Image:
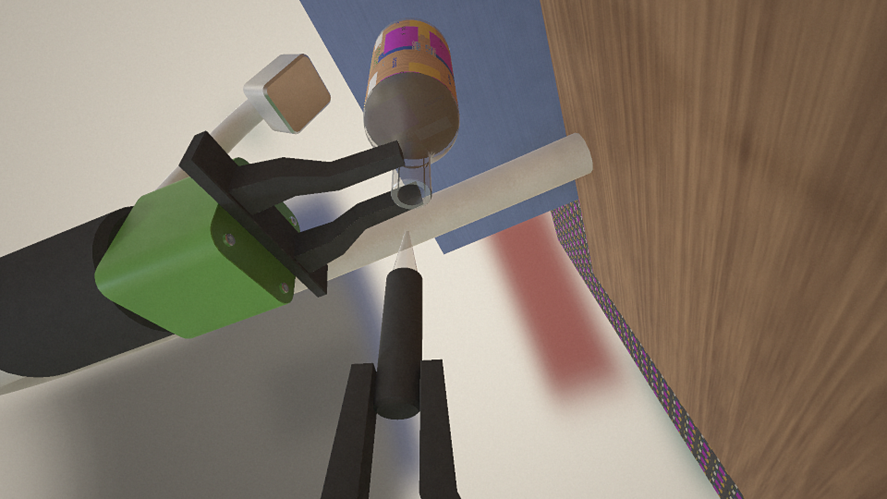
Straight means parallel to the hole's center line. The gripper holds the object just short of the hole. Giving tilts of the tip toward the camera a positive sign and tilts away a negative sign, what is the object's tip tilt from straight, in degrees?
-7°

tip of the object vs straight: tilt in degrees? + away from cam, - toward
+7°

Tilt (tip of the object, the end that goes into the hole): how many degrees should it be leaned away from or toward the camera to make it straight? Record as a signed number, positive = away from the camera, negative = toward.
-7°

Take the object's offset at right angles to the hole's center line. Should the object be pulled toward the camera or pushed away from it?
pulled

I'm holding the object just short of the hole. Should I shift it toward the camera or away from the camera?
I should shift it toward the camera.

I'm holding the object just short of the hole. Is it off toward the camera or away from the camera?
It's off away from the camera.

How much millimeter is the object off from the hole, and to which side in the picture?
1.6 mm to the left

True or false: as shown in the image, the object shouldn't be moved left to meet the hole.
True
